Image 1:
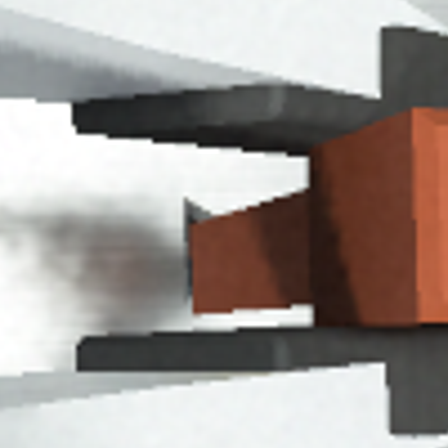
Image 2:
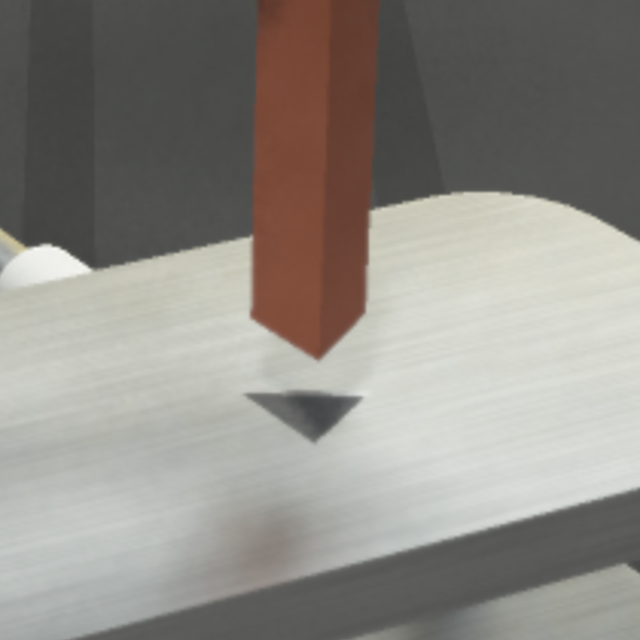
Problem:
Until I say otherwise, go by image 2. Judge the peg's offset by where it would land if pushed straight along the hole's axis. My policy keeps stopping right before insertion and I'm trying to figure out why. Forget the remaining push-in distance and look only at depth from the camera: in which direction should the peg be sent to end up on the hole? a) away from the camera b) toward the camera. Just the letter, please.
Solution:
a
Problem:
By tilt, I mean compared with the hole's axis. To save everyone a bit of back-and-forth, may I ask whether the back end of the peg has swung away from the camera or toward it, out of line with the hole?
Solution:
Toward
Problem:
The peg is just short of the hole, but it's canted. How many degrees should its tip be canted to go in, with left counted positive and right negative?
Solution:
+4°
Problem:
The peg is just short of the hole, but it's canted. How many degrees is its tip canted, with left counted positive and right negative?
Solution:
-4°
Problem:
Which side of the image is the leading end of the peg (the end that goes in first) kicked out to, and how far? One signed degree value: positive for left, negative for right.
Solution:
-4°
